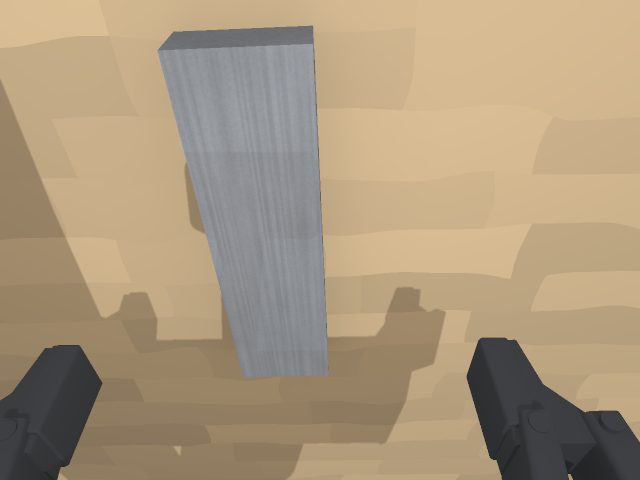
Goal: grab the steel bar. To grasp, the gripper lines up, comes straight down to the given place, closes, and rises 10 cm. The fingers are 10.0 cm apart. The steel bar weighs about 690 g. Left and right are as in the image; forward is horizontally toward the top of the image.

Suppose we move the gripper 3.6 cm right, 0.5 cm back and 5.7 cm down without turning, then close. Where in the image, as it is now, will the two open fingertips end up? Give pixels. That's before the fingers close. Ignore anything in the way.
(255, 240) and (526, 234)

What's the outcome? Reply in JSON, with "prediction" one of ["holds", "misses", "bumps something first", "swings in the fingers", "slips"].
{"prediction": "bumps something first"}
